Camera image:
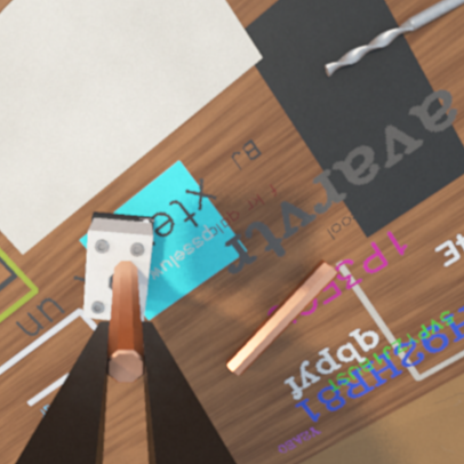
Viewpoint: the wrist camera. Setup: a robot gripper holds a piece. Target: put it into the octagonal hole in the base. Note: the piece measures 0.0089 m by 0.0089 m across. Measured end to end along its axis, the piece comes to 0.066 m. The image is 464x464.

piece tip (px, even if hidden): (125, 271)
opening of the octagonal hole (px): (120, 283)
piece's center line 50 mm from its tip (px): (125, 334)
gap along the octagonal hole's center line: 0.3 mm
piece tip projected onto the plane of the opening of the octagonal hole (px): (125, 270)
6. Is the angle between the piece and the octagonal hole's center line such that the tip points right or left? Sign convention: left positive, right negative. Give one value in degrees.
+2
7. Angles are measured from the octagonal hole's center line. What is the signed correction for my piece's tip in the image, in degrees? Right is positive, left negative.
2°
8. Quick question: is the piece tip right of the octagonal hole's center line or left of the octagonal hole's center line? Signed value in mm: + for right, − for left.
+1.5
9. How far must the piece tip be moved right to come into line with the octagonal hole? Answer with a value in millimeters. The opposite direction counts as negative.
-1.5
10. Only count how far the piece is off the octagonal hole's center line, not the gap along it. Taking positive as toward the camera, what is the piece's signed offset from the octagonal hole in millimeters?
+5.4 mm
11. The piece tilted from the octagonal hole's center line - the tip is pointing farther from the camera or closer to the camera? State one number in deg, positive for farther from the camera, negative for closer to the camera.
0
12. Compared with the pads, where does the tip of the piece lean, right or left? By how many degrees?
0°
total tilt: 2°
